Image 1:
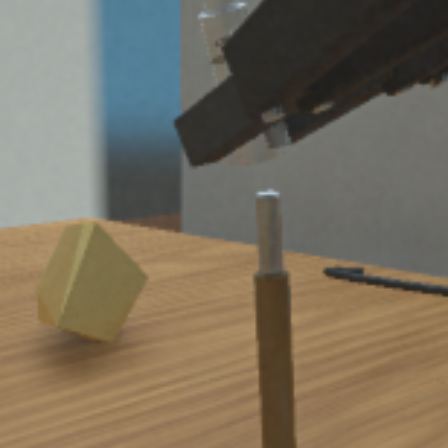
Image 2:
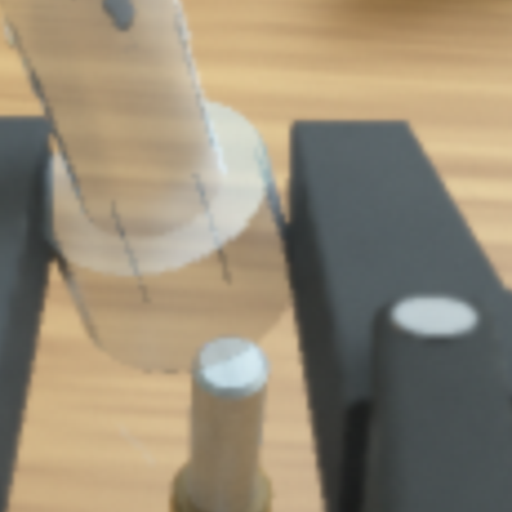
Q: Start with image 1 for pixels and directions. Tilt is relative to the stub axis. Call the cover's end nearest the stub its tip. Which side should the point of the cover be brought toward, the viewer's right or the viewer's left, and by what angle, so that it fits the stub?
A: The viewer's left, 10°

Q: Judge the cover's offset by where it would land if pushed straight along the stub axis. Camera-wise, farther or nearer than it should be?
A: Nearer

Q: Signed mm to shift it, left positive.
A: -2.6 mm

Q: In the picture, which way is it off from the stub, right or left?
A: left

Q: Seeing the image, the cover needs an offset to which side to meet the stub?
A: The right

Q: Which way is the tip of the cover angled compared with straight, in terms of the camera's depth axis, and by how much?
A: Away from the camera, 9°
